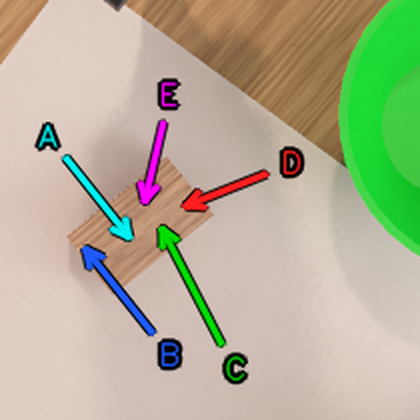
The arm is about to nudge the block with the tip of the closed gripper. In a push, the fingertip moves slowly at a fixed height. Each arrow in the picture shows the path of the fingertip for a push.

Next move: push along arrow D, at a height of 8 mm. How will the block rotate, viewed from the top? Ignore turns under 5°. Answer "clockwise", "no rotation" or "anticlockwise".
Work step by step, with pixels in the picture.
The push goes from [265, 174] to [186, 205].
In the picture, it goes mostly left.
The center of mass is at [139, 224].
The push's line passes through the center of mass.
Pushing left, through the center of mass, slides it with almost no turn.
Answer: no rotation
